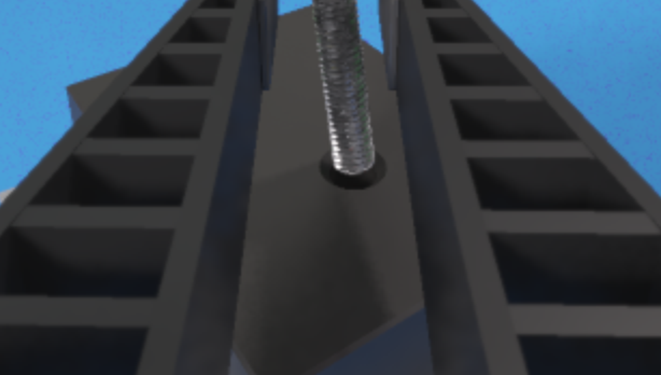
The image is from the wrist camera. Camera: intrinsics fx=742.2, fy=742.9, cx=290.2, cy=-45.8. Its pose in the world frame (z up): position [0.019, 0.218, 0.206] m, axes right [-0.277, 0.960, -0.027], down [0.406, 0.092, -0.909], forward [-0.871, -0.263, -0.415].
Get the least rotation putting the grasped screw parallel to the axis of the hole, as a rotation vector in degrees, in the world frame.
[-7, 1, 0]

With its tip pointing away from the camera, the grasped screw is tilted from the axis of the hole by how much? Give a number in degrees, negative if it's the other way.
-2

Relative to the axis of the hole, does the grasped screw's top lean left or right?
left

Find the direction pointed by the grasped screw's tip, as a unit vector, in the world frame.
[0.01, 0.11, -0.99]
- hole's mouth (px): [352, 166]
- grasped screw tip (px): [354, 161]
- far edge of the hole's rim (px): [353, 150]
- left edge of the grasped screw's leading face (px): [334, 162]
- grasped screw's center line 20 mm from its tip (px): [342, 70]
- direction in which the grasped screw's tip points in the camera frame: [0.13, 0.92, 0.37]
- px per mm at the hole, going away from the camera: 3.6
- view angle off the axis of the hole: 50 degrees
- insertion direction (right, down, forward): [0.03, 0.91, 0.42]

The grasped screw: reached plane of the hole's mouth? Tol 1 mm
yes
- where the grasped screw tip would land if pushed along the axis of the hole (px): [354, 164]
